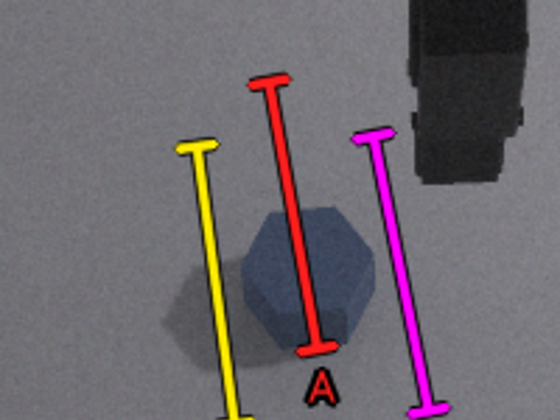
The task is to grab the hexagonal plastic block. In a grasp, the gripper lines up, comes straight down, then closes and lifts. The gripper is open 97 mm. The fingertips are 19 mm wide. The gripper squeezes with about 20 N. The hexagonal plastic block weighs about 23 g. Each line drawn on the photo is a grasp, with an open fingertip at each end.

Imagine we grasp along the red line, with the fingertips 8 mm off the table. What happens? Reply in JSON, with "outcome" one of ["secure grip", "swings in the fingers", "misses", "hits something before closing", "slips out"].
{"outcome": "secure grip"}
